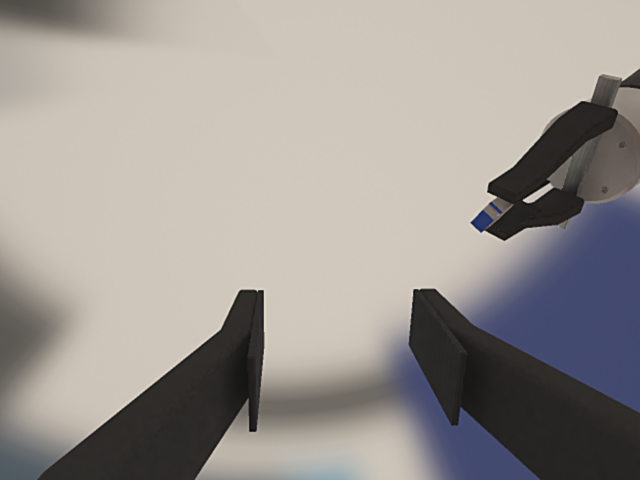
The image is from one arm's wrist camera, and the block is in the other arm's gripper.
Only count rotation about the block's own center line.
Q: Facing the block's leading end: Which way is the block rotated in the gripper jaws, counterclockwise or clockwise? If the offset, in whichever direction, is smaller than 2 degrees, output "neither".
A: clockwise
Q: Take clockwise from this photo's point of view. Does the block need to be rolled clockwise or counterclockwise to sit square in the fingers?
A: counterclockwise
